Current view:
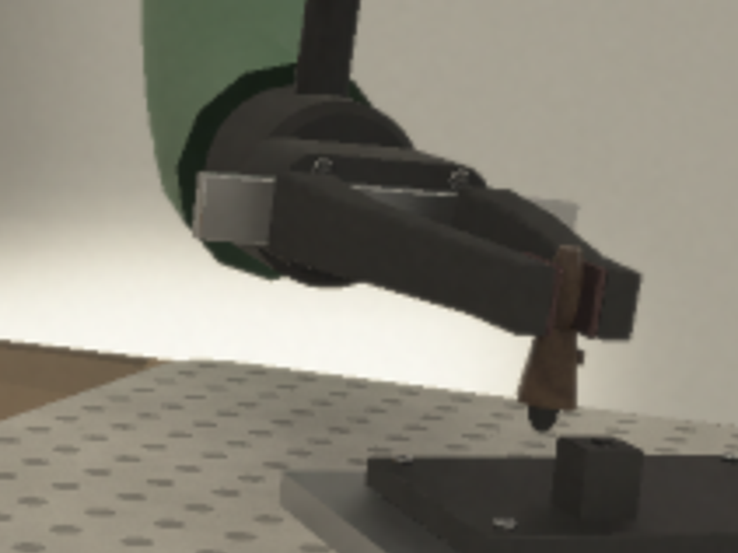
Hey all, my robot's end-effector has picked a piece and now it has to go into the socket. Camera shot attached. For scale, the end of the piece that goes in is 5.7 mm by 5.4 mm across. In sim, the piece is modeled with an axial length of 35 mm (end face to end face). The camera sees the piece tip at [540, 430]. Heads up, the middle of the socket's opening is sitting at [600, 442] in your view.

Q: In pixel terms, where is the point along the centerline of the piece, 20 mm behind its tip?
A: [557, 327]
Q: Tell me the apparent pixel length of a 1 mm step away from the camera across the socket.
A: 1.1
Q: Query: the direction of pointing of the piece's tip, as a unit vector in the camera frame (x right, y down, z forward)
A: [-0.11, 0.96, 0.25]
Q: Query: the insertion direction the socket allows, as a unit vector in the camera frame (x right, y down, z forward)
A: [-0.06, 0.97, 0.22]
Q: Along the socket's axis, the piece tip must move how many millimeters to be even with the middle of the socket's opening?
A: 1 mm
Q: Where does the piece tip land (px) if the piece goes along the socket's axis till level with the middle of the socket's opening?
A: [540, 433]
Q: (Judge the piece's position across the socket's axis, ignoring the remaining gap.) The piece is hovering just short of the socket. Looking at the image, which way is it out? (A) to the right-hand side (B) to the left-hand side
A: B
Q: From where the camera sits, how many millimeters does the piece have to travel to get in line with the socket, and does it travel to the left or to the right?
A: 11 mm, to the right
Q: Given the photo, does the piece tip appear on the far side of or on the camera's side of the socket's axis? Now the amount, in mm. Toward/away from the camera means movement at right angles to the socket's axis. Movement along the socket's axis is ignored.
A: Hard to tell from this view: somewhere between 9 mm to the camera's side and 5 mm to the far side. A closer look or another angle would help.
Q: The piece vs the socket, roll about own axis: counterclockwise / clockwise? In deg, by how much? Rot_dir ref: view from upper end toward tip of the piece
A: Unclear from this view: somewhere between 32 degrees clockwise and 22 degrees counterclockwise. A closer look or another angle would help.
